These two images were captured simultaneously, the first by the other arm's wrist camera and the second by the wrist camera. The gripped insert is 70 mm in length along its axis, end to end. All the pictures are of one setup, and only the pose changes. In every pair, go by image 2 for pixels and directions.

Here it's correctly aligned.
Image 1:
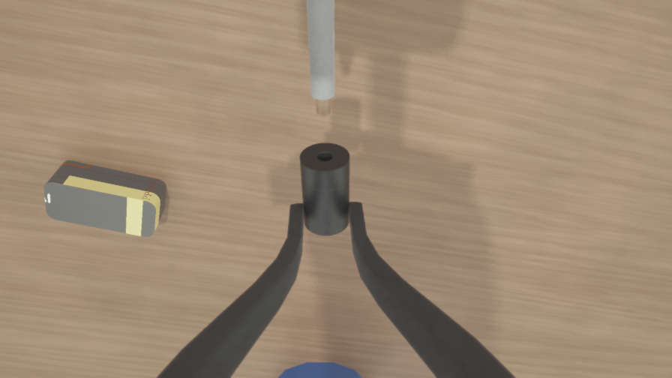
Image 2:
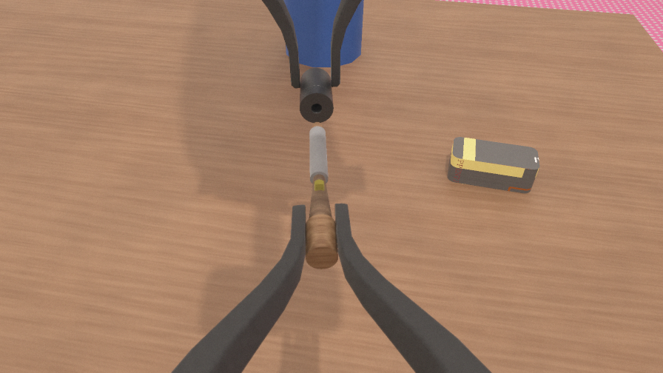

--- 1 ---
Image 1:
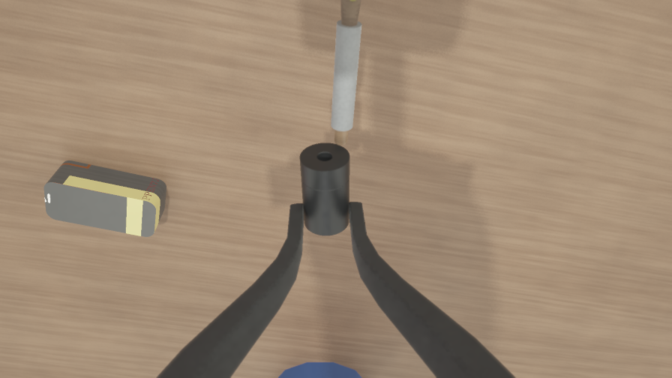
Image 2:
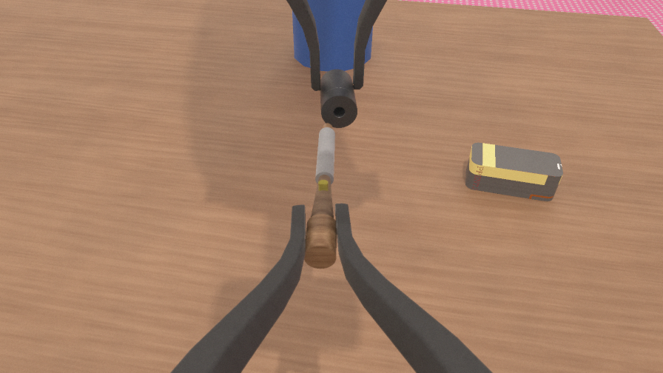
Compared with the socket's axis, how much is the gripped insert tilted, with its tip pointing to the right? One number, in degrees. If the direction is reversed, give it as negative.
4
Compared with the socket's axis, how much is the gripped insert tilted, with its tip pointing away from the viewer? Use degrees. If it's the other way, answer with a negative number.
0
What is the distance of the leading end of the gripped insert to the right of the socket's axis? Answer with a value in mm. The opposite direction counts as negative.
-5.0

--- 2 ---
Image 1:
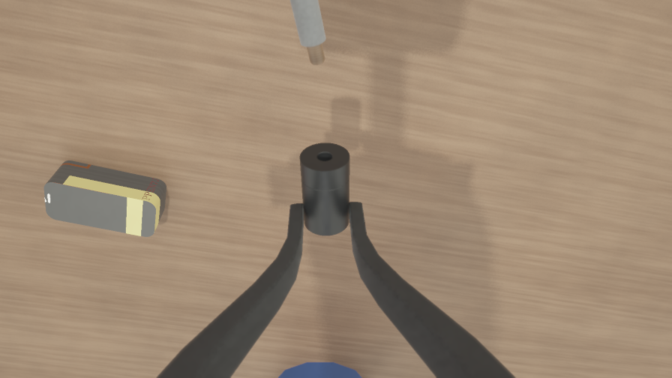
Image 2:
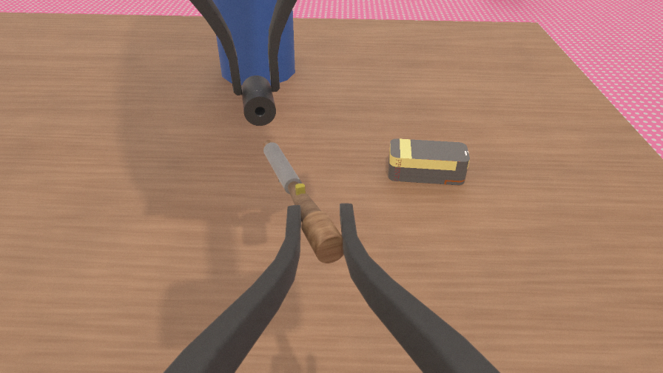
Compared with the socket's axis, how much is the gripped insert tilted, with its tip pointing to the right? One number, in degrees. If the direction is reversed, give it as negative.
-10
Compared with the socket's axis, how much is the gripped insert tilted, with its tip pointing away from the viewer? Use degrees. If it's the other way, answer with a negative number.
3
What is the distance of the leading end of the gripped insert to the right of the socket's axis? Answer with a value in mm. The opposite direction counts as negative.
1.0
